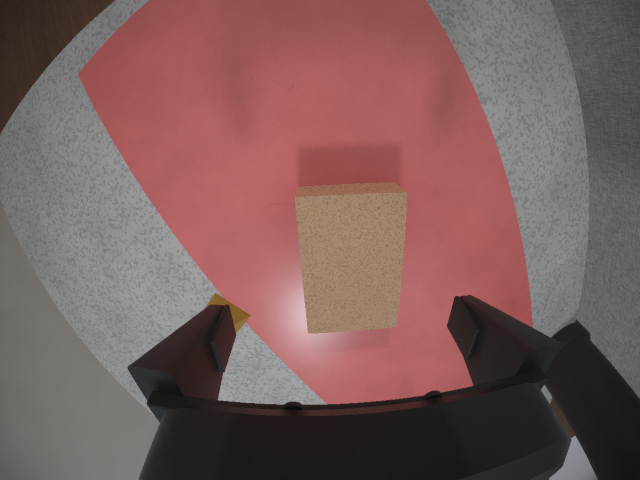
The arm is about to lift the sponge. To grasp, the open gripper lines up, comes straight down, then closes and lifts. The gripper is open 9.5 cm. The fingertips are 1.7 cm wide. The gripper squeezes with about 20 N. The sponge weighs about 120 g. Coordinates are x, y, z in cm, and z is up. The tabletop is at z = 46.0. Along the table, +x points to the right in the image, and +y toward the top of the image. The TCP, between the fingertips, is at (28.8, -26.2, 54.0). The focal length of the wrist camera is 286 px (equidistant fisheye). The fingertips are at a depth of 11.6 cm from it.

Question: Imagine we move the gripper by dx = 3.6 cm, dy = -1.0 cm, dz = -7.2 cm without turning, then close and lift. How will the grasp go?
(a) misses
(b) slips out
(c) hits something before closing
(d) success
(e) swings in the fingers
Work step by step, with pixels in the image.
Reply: Open fingertips: (316, 262) and (451, 257)
Their height above the table: 0.8 cm
Way in: a finger hits the sponge at (314, 288).
Answer: c

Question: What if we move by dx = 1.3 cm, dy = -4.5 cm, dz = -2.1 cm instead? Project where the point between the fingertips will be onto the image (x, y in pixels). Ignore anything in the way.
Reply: (360, 355)

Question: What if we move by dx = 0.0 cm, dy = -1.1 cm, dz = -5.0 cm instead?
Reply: (336, 279)

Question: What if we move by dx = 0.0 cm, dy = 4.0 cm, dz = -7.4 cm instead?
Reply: (335, 184)

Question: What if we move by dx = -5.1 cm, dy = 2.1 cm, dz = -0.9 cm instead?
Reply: (222, 264)

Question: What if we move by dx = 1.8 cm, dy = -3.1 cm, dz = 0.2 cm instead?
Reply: (378, 369)

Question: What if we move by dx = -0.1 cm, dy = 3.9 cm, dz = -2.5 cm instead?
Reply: (341, 210)

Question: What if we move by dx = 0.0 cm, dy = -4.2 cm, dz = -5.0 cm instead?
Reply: (335, 321)

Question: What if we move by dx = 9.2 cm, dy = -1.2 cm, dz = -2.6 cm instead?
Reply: (493, 296)
